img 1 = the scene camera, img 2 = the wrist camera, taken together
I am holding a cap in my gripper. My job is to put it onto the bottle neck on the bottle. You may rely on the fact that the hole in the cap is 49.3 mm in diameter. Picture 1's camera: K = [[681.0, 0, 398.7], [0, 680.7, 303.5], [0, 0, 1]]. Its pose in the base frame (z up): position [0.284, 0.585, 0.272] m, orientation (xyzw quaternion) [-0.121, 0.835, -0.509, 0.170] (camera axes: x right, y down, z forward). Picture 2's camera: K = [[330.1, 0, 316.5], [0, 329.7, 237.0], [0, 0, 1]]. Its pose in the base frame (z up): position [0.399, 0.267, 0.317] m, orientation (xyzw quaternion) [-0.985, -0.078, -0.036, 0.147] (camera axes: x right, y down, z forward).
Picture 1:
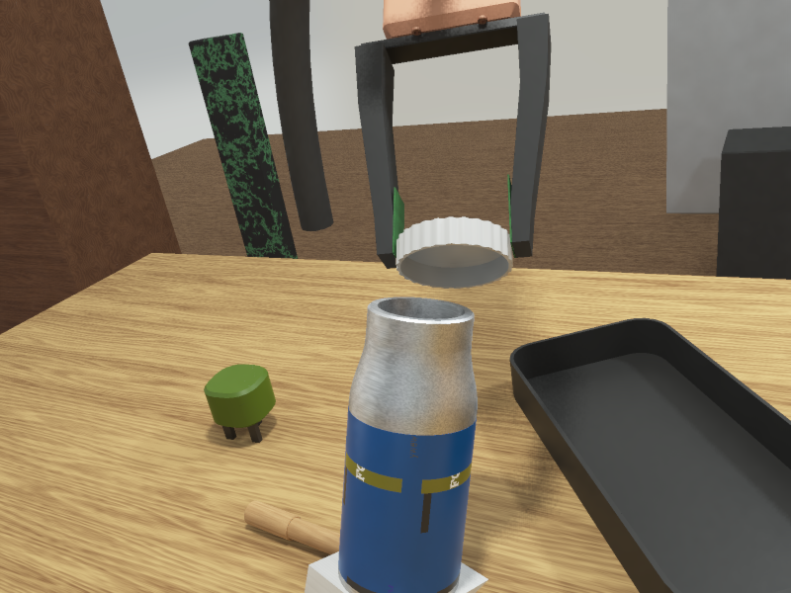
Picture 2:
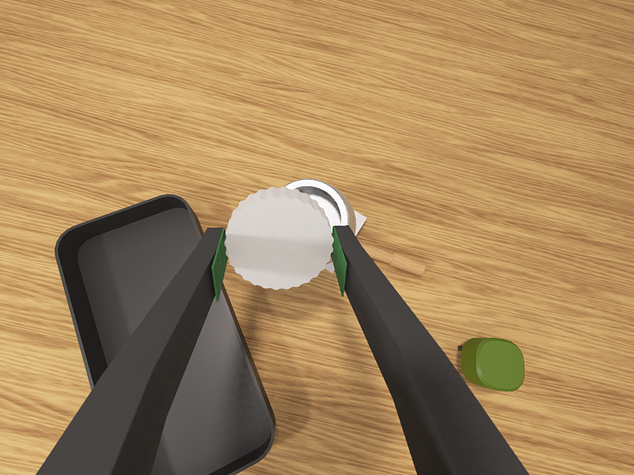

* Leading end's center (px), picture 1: [454, 267]
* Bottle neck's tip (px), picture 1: [421, 308]
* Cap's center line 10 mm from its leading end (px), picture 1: [454, 247]
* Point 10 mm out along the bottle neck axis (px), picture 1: [422, 286]
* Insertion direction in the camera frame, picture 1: [-0.08, 0.97, 0.22]
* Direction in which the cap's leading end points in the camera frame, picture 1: [-0.02, 0.94, -0.34]
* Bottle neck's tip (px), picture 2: [306, 220]
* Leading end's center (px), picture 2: [279, 234]
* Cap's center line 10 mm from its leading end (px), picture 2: [280, 244]
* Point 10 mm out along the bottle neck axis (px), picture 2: [304, 219]
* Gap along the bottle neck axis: 18.7 mm
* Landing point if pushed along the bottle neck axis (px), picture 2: [286, 235]
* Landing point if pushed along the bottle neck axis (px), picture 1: [450, 307]
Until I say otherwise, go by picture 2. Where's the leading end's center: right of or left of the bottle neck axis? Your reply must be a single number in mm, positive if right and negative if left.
-12.0
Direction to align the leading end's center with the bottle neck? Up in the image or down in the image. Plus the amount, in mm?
8.6 mm up
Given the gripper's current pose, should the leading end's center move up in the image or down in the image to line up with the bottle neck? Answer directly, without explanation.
Up
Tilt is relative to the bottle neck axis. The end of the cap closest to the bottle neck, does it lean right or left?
It leans left.
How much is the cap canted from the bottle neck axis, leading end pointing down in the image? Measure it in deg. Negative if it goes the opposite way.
-30
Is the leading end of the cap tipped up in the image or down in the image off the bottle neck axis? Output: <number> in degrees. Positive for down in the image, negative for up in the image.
-30
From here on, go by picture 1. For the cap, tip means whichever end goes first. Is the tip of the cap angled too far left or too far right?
Too far right
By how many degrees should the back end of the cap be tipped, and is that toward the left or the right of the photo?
5°, toward the right.
